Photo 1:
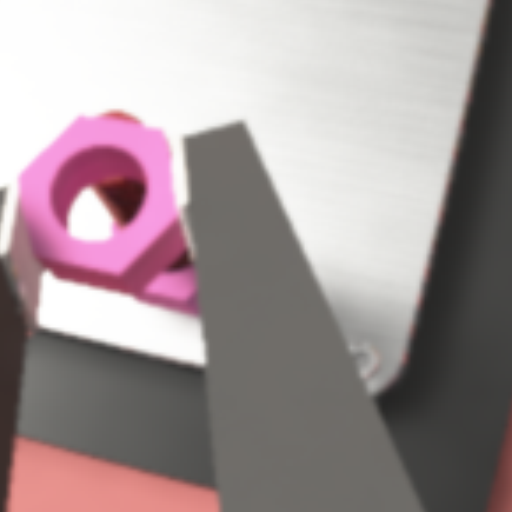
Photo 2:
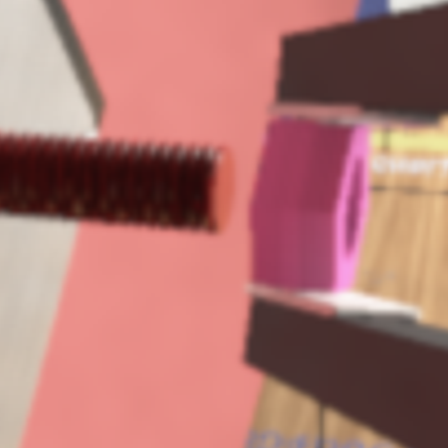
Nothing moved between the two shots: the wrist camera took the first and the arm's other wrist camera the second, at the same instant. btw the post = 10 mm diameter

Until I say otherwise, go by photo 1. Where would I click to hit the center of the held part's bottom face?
(116, 221)
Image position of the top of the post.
(109, 145)
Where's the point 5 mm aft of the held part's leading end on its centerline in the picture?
(106, 203)
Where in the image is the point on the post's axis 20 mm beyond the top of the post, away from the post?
(57, 65)
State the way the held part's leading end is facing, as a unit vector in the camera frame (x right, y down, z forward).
[0.18, 0.38, 0.91]
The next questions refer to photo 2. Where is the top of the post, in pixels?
(225, 190)
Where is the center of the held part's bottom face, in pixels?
(269, 199)
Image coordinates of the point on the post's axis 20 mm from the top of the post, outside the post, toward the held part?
(410, 202)
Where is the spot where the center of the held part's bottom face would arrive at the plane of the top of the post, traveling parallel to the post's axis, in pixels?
(196, 194)
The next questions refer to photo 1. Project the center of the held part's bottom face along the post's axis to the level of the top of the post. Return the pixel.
(134, 245)
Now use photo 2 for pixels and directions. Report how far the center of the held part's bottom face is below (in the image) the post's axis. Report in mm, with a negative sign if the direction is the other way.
1
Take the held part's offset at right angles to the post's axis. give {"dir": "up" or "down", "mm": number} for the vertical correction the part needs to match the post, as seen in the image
{"dir": "up", "mm": 1}
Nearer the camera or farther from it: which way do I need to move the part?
Farther from it.
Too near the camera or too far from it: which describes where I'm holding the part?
Too near the camera.
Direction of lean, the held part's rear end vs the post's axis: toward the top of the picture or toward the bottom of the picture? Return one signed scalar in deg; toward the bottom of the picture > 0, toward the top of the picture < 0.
2
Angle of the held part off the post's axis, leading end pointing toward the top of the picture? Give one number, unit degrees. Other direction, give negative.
2
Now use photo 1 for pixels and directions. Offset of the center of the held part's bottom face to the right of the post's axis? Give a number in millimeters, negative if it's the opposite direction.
3
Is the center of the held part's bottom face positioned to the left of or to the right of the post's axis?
Right
